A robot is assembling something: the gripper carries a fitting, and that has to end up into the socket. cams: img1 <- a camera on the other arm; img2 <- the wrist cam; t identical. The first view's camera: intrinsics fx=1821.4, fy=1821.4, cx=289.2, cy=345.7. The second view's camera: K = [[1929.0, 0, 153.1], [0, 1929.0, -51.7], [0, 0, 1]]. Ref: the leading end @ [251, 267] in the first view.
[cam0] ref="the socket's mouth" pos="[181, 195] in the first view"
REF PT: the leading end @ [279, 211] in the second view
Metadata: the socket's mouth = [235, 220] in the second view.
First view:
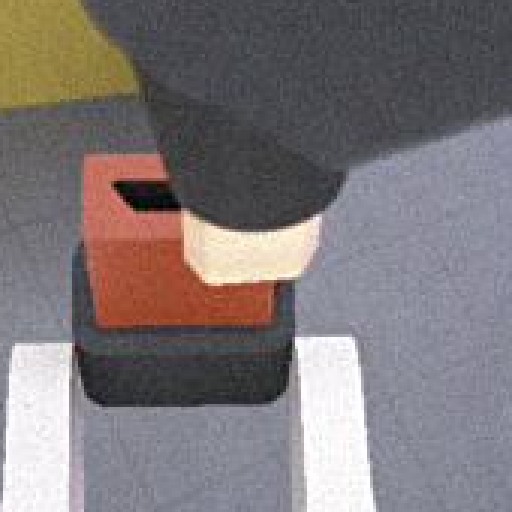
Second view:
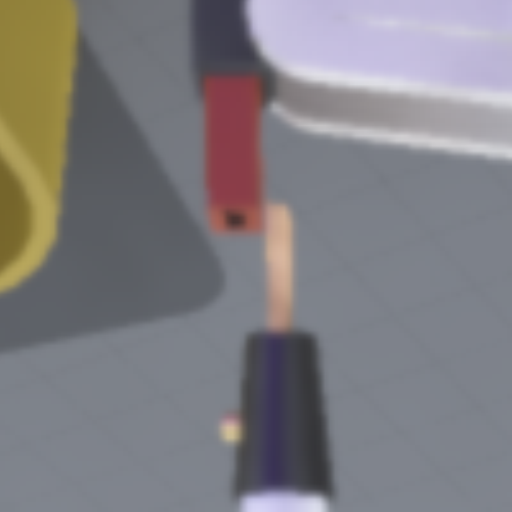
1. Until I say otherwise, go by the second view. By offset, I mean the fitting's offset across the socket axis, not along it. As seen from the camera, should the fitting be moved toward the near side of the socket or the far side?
far
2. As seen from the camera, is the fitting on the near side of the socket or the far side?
near
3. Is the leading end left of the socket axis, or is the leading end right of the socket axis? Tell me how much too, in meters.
0.0041 m right
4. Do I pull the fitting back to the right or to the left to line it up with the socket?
left
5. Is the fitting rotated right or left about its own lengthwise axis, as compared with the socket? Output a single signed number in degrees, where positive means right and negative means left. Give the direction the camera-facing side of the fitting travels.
-4.5
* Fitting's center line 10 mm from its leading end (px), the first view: [256, 184]
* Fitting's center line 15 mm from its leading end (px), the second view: [282, 375]
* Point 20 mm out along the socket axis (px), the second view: [237, 436]
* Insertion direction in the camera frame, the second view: [0.01, -0.93, 0.37]
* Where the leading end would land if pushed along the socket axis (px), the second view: [279, 210]
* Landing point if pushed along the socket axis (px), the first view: [251, 268]
